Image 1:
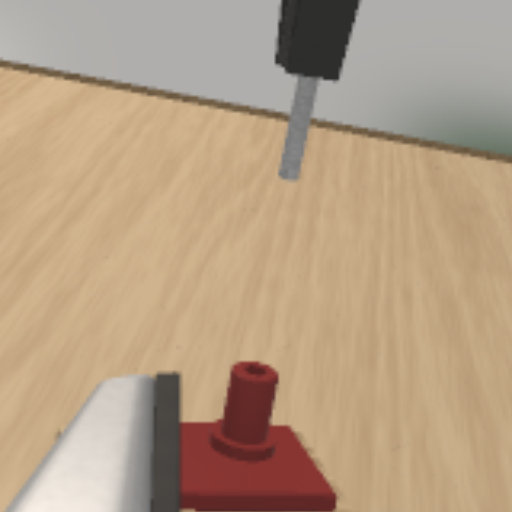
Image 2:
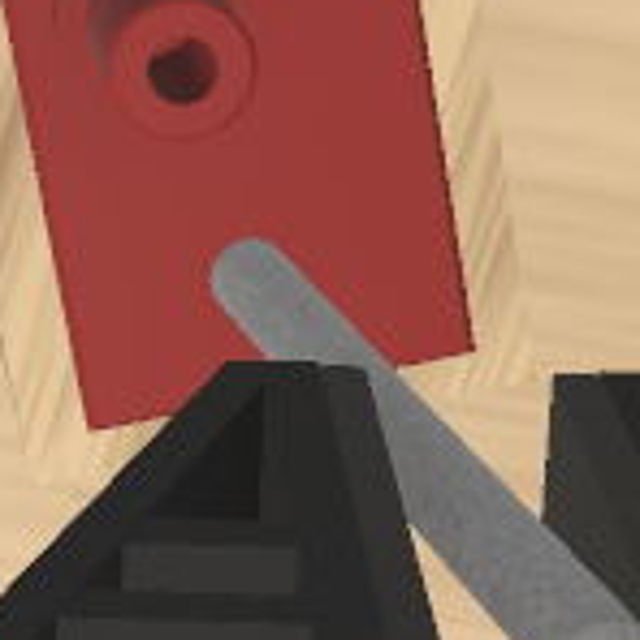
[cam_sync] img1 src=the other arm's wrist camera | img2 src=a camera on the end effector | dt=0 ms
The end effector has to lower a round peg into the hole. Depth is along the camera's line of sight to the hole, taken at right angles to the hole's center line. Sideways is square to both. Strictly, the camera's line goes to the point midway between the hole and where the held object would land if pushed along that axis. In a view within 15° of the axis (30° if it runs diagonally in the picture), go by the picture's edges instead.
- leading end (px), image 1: (288, 176)
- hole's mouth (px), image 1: (255, 370)
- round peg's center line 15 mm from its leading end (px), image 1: (302, 106)
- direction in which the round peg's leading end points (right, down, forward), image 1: [-0.16, 0.92, 0.37]
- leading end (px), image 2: (248, 276)
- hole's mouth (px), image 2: (183, 70)
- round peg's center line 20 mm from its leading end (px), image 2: (378, 418)
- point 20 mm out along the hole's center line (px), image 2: (229, 156)
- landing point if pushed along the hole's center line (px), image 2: (149, 75)
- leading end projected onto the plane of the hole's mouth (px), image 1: (253, 365)
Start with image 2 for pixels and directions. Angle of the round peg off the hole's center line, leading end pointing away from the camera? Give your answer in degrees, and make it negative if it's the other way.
-4
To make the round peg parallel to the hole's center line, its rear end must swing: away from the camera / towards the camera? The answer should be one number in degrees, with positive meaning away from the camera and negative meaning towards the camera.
-4
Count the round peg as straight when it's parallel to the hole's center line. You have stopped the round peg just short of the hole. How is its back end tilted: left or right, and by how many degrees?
Right, 7°
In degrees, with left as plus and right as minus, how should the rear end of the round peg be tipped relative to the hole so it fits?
+7°
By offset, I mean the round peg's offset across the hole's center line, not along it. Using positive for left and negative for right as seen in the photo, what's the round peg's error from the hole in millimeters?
+2 mm
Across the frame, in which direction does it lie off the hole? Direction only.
left
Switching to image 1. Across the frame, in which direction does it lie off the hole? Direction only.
left
